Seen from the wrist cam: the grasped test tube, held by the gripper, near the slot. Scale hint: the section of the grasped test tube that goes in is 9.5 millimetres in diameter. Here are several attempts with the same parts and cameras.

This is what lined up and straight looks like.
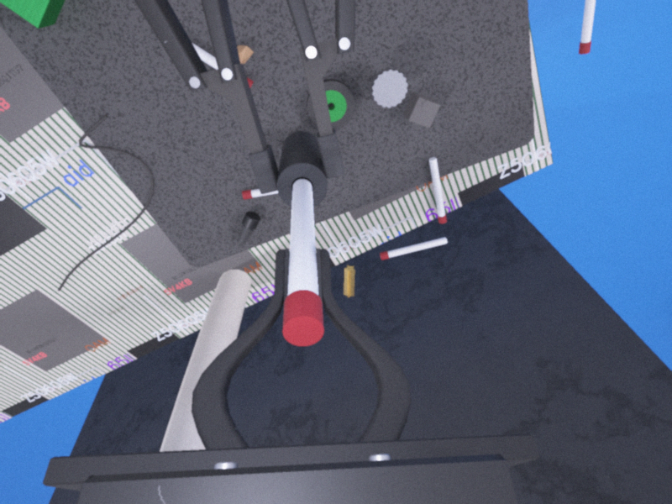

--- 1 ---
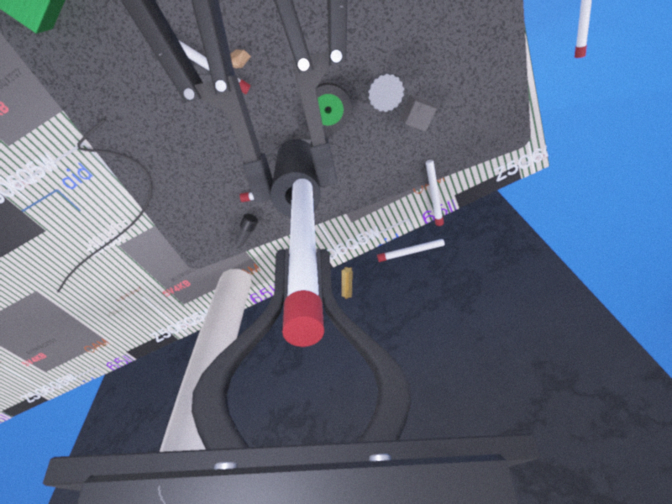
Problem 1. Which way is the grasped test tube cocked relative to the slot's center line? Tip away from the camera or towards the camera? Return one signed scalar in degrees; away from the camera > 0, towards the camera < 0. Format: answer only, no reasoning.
0
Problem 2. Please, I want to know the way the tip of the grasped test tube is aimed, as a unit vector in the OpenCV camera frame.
[-0.08, -0.55, 0.83]

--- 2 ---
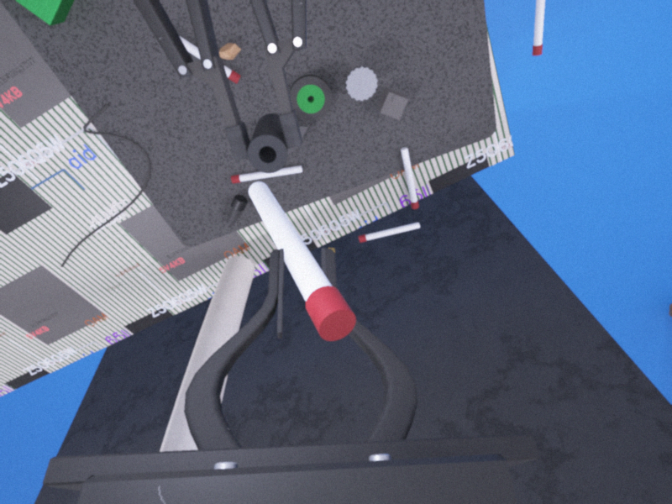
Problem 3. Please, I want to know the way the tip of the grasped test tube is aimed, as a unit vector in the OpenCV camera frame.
[-0.38, -0.51, 0.77]

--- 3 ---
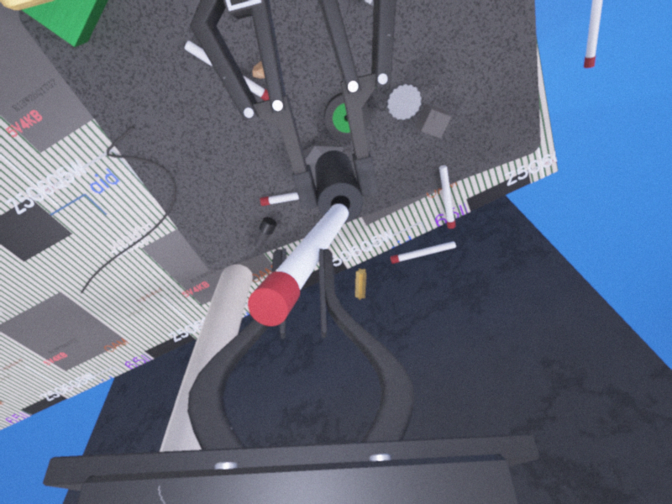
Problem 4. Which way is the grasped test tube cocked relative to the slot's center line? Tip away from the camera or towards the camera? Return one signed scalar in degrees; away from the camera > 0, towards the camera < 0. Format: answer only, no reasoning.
15
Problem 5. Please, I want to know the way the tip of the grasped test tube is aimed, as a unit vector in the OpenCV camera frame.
[0.20, -0.35, 0.91]

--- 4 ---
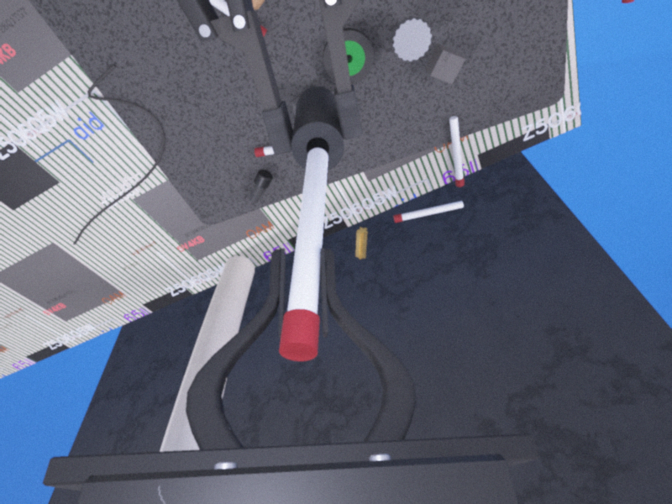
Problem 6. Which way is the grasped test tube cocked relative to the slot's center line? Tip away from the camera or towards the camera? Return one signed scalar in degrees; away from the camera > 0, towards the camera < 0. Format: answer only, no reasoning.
-9
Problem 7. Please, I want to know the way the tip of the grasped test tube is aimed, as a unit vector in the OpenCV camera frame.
[0.03, -0.75, 0.66]

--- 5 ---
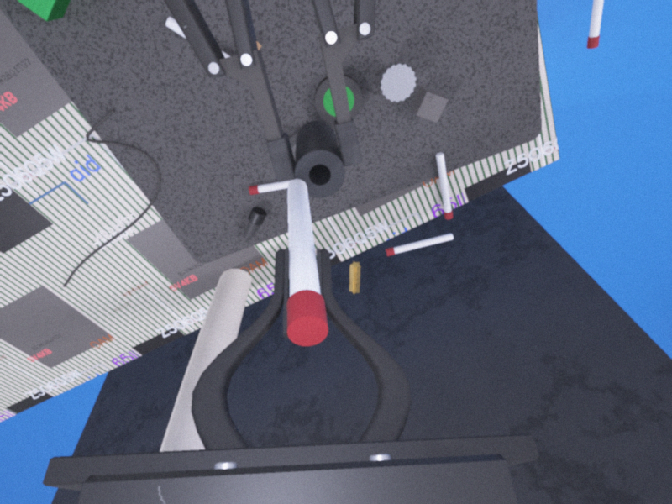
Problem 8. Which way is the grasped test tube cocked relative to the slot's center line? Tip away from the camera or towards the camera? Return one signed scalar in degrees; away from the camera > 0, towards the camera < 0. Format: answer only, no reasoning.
0
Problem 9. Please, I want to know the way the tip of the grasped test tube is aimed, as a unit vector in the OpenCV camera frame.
[-0.11, -0.54, 0.83]
